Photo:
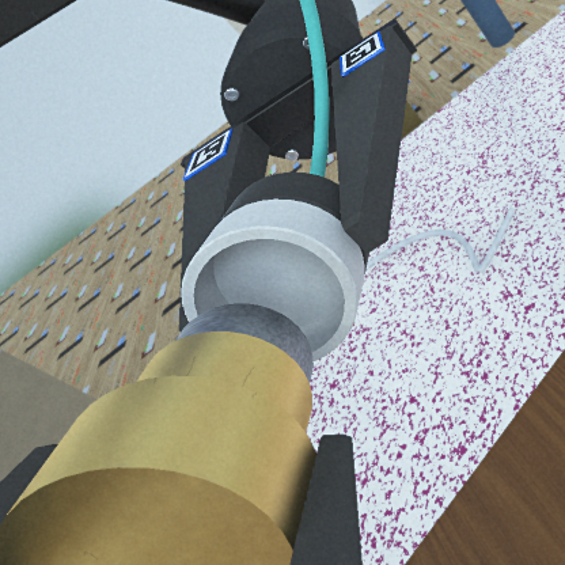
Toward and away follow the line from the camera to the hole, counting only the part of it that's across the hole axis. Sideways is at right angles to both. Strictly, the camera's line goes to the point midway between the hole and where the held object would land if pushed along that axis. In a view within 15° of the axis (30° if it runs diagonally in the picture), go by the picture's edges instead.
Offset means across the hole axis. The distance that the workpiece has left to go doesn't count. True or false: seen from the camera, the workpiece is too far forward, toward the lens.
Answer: False

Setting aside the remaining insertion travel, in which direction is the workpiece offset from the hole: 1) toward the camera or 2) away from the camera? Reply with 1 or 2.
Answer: 2

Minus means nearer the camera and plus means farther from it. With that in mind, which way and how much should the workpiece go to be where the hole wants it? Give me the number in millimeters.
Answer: -8 mm
